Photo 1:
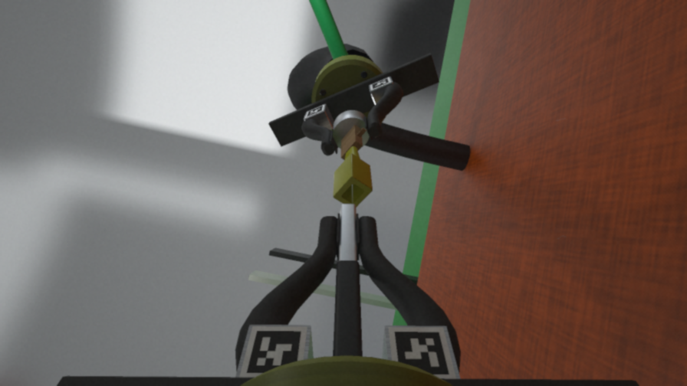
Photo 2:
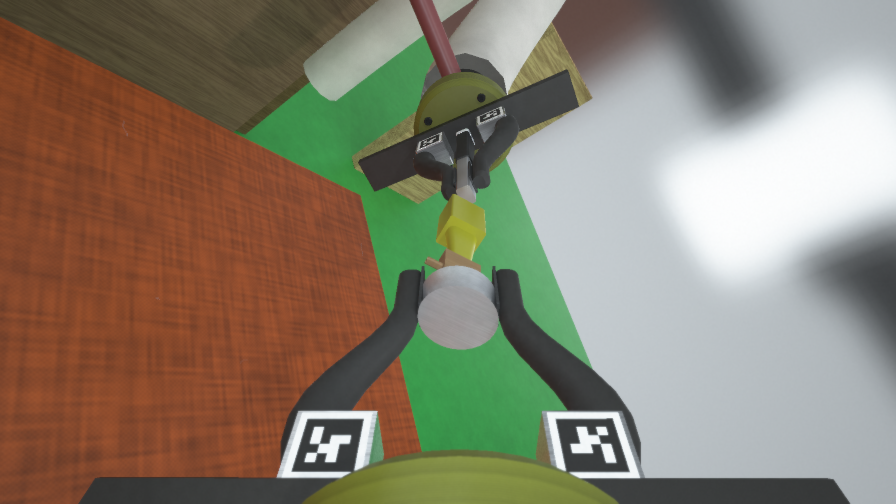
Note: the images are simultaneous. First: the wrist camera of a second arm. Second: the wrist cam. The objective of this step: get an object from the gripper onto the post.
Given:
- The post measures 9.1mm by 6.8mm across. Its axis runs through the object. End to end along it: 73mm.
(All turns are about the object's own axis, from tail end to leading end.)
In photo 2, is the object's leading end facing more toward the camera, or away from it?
Away
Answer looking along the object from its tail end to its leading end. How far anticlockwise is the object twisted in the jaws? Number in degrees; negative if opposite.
-30
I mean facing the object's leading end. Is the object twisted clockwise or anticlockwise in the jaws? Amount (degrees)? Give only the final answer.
30° anticlockwise
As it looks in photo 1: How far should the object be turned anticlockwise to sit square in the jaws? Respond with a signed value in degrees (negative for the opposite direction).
-30
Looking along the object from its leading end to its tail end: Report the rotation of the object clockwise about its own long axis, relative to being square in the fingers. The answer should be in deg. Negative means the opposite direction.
-30
